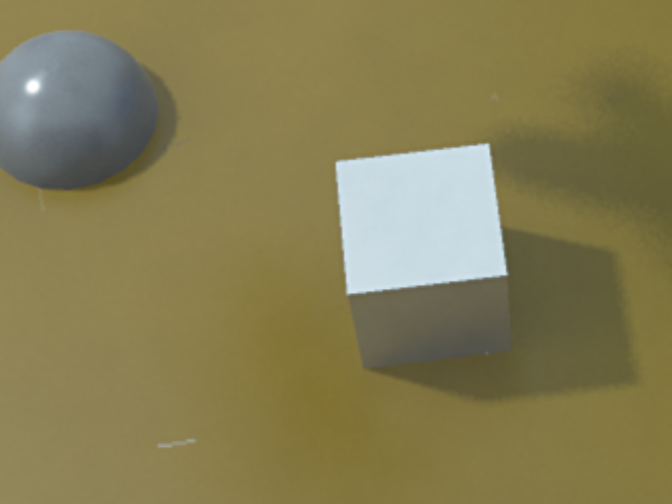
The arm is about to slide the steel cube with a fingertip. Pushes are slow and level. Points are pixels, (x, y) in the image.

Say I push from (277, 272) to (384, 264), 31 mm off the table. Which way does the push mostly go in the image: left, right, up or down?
right

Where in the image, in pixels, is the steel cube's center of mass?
(425, 257)

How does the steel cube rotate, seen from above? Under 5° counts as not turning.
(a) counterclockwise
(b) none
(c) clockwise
a
